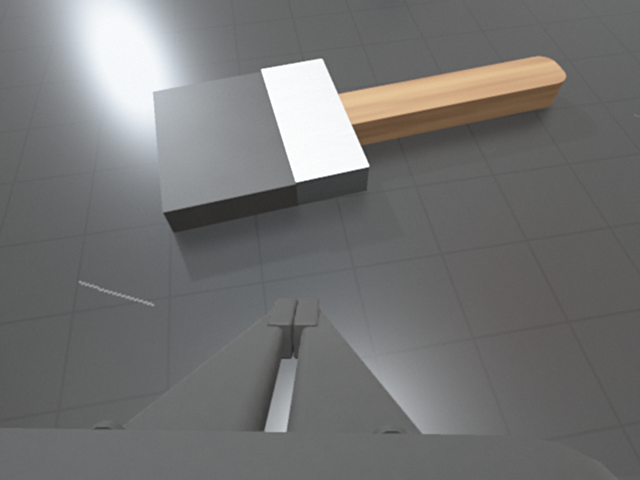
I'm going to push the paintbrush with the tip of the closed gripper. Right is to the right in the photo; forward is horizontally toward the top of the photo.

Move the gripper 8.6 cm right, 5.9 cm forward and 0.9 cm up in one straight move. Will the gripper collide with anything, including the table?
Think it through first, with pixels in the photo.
Path of the gripper's tip: (298, 314) to (546, 146)
Height above the table: 0.6 cm to 1.4 cm
Nothing is in the way.
Answer: No
